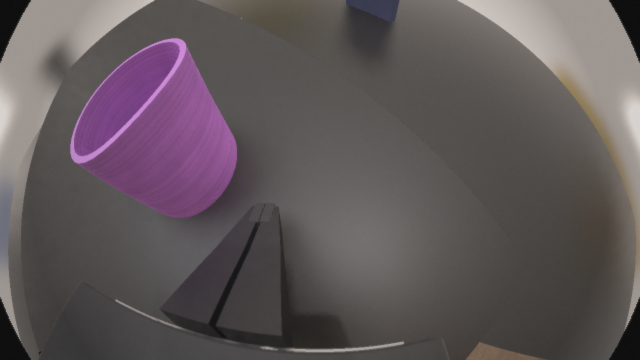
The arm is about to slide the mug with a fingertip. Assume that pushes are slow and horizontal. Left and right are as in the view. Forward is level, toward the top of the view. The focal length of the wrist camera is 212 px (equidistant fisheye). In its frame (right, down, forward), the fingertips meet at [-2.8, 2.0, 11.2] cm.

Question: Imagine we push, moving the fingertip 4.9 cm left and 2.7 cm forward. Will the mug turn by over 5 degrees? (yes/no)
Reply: no

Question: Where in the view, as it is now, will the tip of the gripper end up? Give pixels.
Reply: [201, 173]

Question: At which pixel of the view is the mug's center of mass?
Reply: [160, 136]

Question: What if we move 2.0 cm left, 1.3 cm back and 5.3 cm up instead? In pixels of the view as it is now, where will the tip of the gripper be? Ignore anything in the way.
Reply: [175, 211]

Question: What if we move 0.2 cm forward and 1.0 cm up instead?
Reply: [263, 208]

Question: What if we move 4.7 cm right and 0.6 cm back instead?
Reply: [354, 229]

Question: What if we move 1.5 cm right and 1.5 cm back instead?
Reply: [293, 245]
